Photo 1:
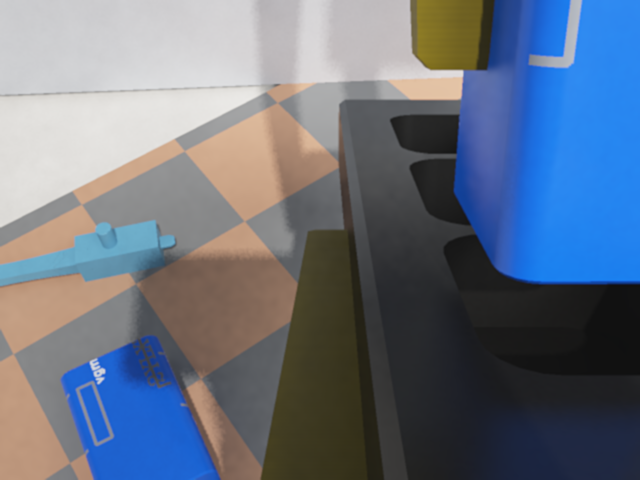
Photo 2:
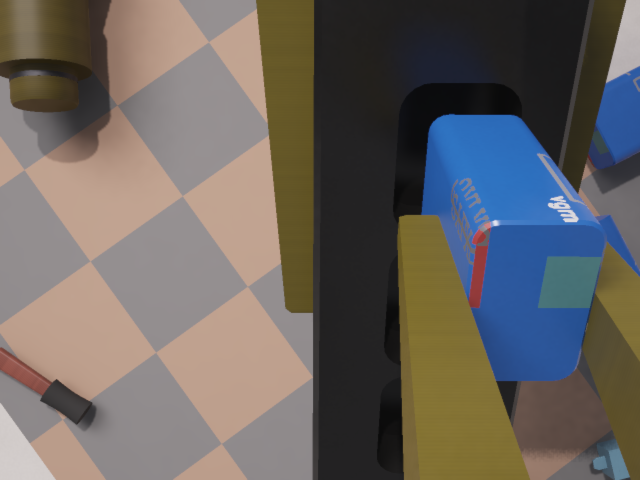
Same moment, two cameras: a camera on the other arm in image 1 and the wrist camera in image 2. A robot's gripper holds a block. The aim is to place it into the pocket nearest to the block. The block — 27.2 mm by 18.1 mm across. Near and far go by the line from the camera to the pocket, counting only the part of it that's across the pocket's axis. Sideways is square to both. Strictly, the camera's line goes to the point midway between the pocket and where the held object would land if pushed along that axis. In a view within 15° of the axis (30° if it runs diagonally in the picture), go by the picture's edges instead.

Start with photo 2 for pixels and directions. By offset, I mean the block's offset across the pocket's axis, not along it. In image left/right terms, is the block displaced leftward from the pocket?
No

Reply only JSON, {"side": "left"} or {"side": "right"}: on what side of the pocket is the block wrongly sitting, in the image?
{"side": "right"}

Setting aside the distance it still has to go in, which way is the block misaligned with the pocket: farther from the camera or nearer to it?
Farther

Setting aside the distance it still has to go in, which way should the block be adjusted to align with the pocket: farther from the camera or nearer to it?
Nearer

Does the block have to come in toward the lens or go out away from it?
in
